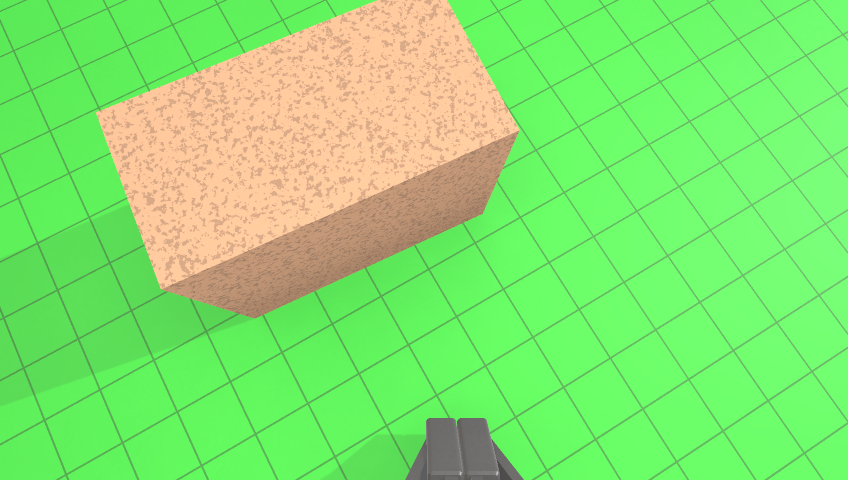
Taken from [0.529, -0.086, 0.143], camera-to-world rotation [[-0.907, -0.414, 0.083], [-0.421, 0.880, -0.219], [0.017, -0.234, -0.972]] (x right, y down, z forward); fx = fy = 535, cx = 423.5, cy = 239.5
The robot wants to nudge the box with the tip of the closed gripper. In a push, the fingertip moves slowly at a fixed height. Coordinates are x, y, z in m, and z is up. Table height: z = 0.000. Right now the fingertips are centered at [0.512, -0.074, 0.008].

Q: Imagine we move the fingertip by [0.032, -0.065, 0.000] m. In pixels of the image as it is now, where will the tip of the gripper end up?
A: [448, 161]

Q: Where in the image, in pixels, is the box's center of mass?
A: [331, 174]

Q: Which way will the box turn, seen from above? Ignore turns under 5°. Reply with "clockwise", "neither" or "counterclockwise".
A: counterclockwise
